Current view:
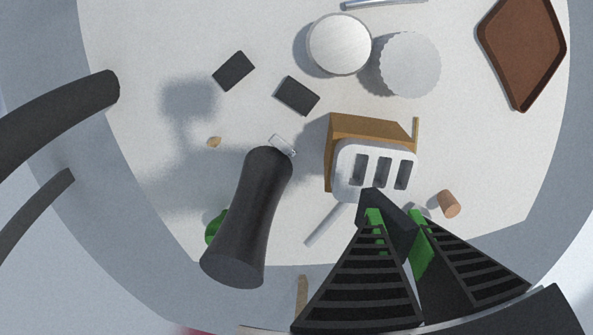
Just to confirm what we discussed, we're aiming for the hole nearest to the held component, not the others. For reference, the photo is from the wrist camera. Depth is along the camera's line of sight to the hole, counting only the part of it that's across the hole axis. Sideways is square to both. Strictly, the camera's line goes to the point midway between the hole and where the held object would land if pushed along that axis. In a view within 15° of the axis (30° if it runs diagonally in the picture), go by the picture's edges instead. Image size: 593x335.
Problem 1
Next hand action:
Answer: Tilt the held component's rear end 16 deg left and 12 deg to the near side, pivoting on its tip. Turn it 3 deg clockwise, as seen from its rear end. Shift the held component 5.1 mm right. Then guide it straight in.

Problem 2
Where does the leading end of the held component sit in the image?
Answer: [364, 205]

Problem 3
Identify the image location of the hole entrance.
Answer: [358, 170]

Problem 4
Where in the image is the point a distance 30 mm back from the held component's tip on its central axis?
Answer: [397, 241]

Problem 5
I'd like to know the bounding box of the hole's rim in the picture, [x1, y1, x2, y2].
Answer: [348, 153, 369, 186]

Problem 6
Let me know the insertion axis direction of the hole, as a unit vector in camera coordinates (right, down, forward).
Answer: [0.08, -0.37, 0.93]

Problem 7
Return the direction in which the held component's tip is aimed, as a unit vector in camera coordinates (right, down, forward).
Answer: [-0.26, -0.39, 0.88]

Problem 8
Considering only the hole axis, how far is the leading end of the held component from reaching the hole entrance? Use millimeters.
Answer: 43.3 mm

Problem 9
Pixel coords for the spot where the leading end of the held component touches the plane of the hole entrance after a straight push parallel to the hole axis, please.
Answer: [352, 173]

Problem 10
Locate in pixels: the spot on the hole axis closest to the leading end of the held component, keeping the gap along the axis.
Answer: [373, 201]
